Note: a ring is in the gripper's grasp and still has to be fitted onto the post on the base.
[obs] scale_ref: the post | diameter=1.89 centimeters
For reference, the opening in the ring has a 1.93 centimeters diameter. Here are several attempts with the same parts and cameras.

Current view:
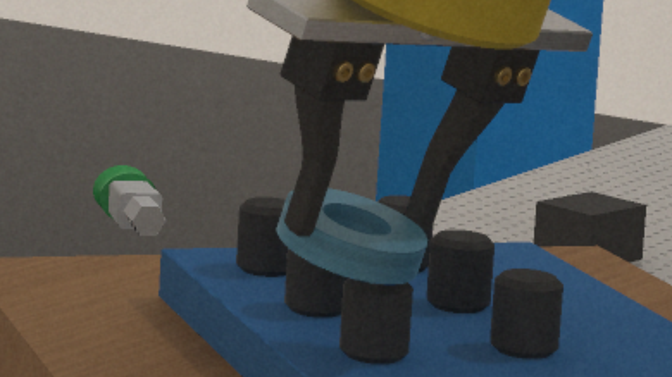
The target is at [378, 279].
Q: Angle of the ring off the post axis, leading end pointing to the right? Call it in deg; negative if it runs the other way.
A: -14
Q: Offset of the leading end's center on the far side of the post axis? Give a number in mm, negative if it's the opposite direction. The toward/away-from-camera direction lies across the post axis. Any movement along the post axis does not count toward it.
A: -4
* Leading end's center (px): [346, 250]
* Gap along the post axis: 8 mm

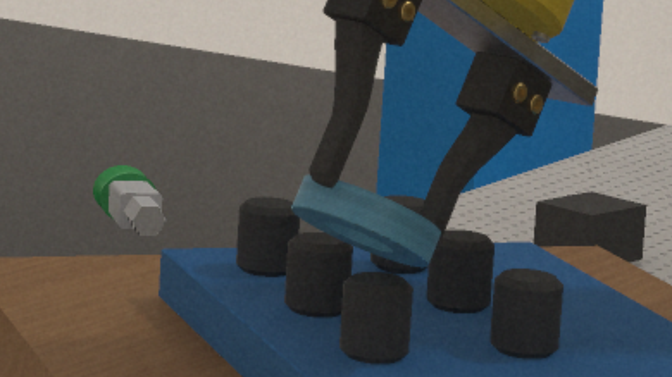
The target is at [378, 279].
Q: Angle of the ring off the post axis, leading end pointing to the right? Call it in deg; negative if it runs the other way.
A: -18
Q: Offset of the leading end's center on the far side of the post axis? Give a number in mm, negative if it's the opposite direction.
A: -6
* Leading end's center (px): [359, 237]
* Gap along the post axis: 13 mm

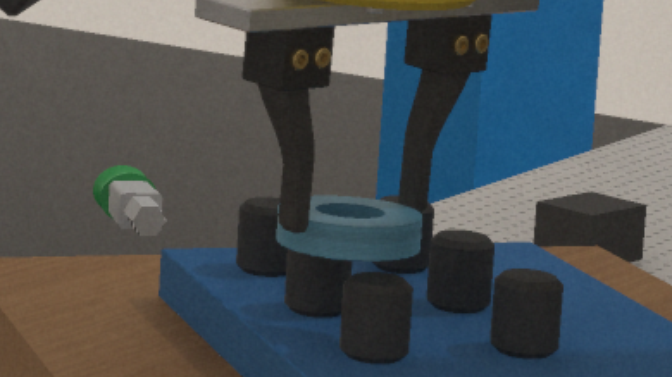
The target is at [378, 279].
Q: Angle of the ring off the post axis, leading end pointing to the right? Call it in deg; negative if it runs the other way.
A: 0
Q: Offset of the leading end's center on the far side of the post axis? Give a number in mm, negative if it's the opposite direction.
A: 10
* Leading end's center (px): [348, 244]
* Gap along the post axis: 6 mm

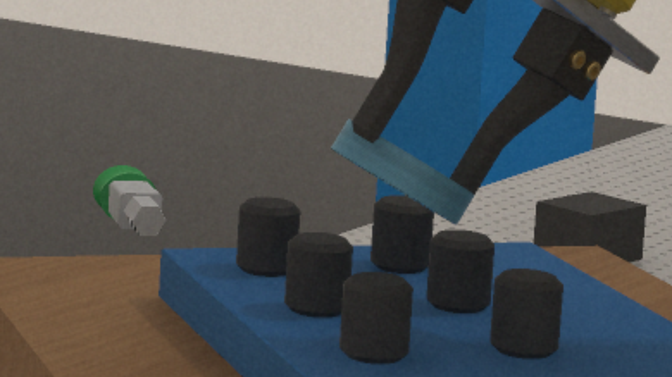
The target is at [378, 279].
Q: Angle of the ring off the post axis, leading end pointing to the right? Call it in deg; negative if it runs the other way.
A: -27
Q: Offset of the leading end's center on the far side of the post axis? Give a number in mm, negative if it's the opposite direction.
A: 1
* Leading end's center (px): [393, 186]
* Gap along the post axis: 25 mm

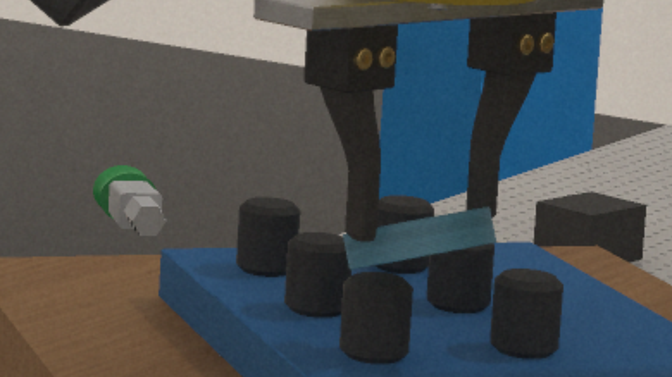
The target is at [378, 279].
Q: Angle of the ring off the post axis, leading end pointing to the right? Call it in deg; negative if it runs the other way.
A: 15
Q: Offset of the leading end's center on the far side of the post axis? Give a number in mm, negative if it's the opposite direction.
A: -10
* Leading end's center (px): [423, 256]
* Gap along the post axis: 10 mm

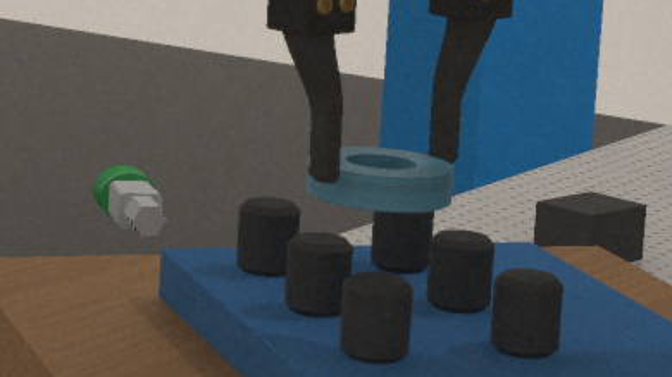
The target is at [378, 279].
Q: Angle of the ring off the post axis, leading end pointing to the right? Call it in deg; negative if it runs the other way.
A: -1
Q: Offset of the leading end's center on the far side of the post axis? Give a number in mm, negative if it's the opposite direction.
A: 6
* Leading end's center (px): [378, 195]
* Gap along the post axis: 22 mm

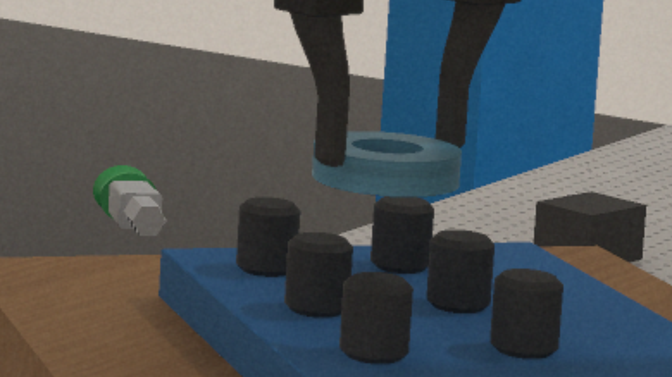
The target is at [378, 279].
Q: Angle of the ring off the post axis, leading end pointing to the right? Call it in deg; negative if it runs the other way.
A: 0
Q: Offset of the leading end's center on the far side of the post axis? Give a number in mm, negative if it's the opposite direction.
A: 0
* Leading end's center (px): [385, 180]
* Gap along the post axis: 27 mm

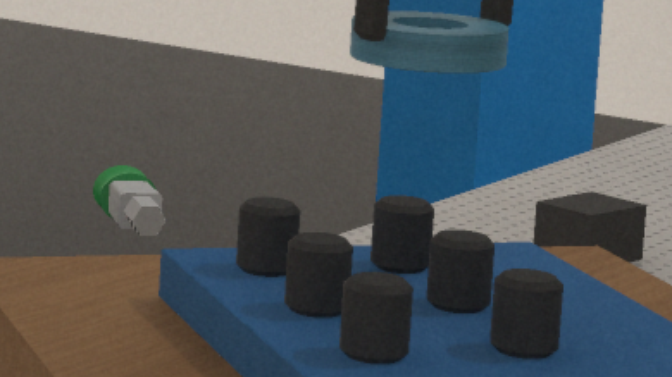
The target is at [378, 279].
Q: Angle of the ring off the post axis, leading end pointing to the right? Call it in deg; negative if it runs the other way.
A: 0
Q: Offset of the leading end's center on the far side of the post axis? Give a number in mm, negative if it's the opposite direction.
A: -29
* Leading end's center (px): [427, 59]
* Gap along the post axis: 66 mm
